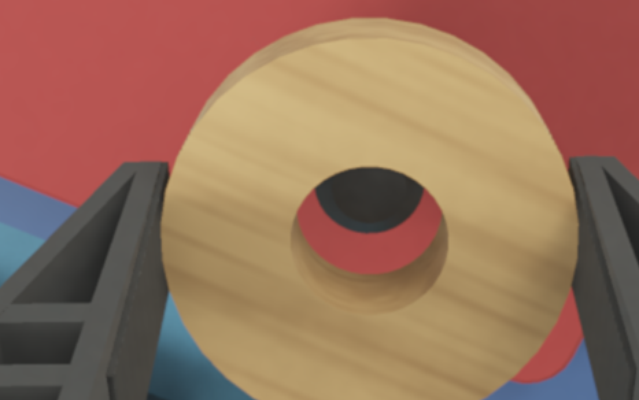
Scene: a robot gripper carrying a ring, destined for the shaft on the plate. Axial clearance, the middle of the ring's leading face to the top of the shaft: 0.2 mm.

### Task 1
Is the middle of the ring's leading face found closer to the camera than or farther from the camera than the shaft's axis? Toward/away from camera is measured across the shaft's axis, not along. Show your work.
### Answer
Leading end at [369, 206], shaft at [369, 188]
Gap along the axis ≈ 0.2 mm
Pushed straight on, it lands at [369, 205]
Its miss has a component of 17.4 px farther from the camera
Scale that way ≈ 9.07 px/mm
Offset = 17.4 / 9.07 = 1.9 mm
So: Farther
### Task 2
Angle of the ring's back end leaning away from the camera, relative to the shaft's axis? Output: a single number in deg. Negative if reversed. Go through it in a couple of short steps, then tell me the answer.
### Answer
Leading end at [369, 206]
10 mm back along its center line: [369, 243]
If it were straight, that would be at [369, 243]
The difference has a component of 0.0 px farther from the camera
At about 9.77 px/mm, that's 0.0 / 9.77 = 0.0 mm
Its back end leans asin(0.0 / 10) = 0° that way
So: 0
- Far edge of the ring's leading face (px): [369, 382]
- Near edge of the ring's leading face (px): [369, 17]
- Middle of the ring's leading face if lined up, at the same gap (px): [369, 188]
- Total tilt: 0°
